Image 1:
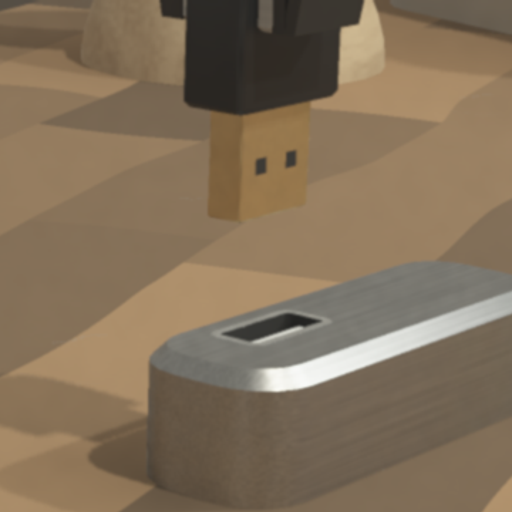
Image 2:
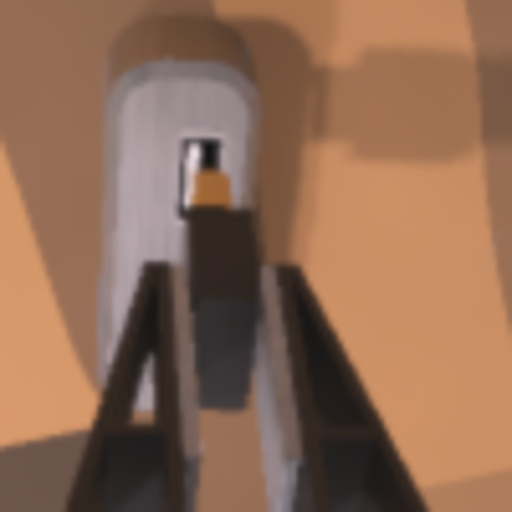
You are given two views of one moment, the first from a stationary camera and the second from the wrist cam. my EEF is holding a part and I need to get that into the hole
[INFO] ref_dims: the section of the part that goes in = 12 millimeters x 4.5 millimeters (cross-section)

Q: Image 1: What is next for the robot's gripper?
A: Move the part 2 mm right and 3 mm farther from the camera. Then guide it straight in.
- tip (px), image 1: (257, 211)
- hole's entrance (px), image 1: (272, 327)
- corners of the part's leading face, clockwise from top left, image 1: (206, 217), (274, 199), (307, 205), (239, 224)
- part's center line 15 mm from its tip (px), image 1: (262, 72)
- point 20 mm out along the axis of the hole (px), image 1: (279, 149)
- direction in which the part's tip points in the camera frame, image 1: [-0.02, 0.95, 0.31]
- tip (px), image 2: (207, 212)
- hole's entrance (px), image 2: (199, 179)
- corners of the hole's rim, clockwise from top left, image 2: (181, 137), (222, 138), (215, 220), (176, 219)
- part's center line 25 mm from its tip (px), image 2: (220, 332)
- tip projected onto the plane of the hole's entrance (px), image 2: (201, 156)
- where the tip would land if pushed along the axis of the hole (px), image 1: (252, 334)
